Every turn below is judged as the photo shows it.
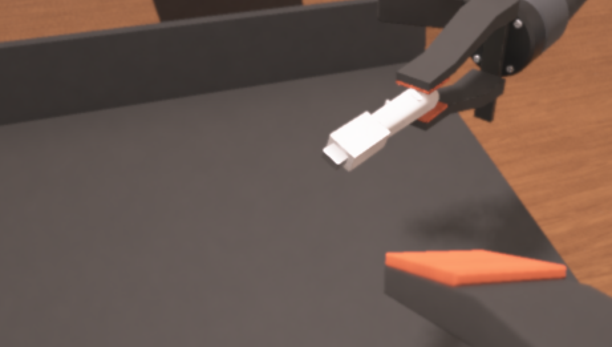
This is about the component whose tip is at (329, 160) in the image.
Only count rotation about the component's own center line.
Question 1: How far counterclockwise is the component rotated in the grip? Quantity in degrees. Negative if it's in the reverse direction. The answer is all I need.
-21
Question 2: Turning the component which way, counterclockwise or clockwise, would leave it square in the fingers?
Counterclockwise
